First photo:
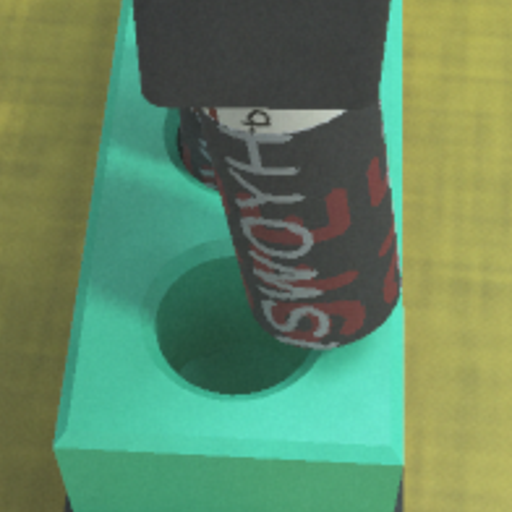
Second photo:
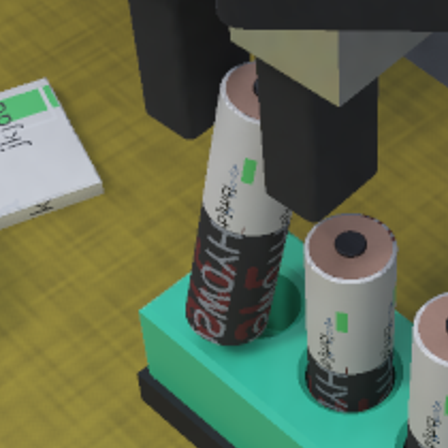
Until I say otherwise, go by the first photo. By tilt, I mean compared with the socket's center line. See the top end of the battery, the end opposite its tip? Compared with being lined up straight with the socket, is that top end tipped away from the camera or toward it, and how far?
Away from the camera, 6 degrees.
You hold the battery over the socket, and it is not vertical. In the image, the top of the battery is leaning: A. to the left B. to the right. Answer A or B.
A
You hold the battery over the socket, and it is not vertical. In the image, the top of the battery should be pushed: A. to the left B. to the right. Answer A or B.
B
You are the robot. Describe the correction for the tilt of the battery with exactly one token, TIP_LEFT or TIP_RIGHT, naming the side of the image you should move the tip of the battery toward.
TIP_LEFT
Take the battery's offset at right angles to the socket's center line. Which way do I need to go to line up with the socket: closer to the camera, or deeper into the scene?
Closer to the camera.
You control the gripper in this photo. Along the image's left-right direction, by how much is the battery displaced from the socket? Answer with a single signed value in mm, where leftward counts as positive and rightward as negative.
-10.6 mm
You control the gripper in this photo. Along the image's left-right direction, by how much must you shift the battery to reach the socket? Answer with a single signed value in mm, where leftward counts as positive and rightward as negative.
+10.6 mm
